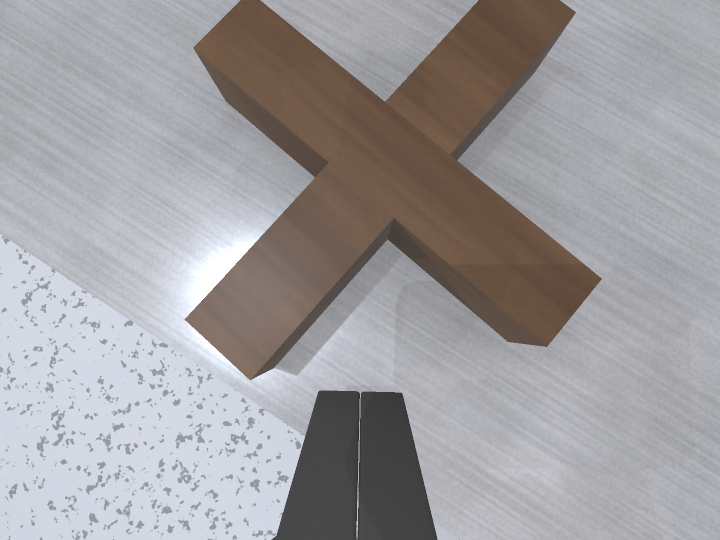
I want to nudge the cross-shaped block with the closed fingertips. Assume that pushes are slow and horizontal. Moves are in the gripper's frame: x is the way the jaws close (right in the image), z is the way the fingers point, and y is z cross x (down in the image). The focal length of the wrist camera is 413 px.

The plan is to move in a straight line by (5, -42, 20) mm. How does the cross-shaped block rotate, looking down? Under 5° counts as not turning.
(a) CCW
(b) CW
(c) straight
c
